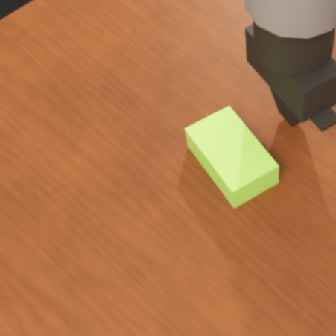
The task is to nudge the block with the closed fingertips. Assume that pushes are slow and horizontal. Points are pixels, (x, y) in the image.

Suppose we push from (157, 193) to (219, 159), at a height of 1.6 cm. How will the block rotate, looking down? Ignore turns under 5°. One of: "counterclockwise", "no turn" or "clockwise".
no turn

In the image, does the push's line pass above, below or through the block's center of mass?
Through it

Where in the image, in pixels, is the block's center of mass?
(231, 155)

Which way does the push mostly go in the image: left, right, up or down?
right
